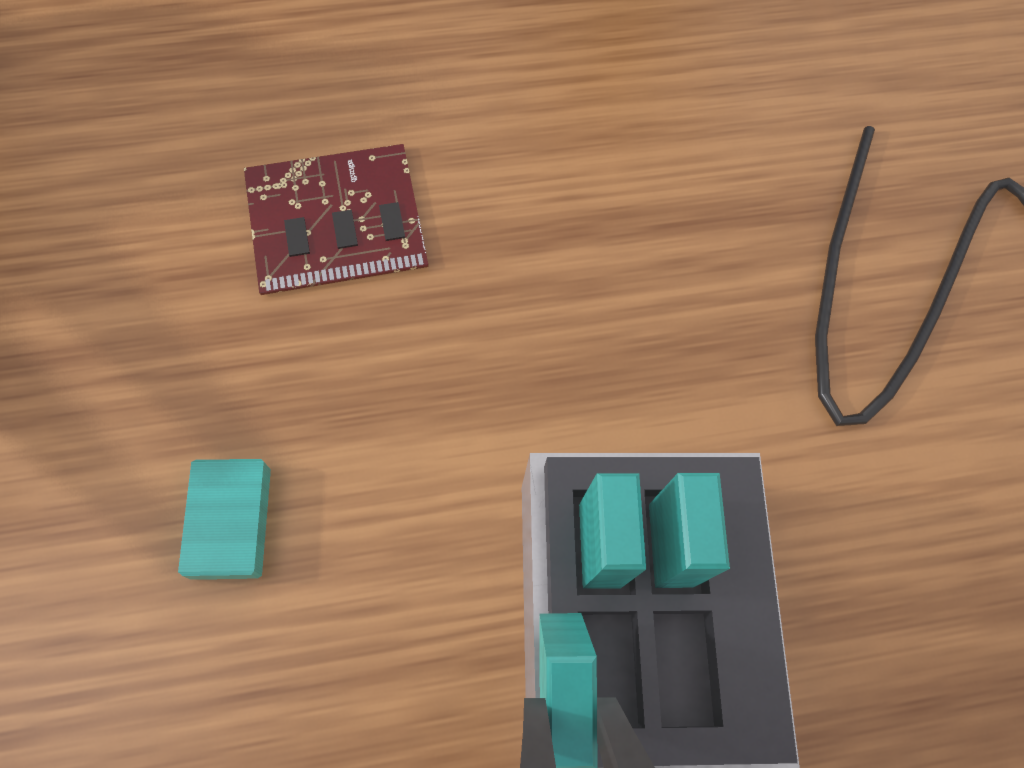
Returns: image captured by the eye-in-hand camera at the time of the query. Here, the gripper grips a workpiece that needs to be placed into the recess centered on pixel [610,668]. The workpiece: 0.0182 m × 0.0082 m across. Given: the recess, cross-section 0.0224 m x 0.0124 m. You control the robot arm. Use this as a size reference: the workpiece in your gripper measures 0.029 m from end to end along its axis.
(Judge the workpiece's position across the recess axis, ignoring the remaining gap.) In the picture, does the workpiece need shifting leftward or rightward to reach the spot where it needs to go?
It needs shifting rightward.

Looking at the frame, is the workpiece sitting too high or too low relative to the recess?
Too high

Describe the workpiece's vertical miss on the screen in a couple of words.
Too far up

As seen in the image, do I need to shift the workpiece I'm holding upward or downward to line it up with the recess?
downward

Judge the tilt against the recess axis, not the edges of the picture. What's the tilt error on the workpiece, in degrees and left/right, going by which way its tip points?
2° right

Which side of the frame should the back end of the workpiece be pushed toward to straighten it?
Right

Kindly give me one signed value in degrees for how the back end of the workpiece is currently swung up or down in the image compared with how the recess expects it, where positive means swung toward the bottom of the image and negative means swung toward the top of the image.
+20°
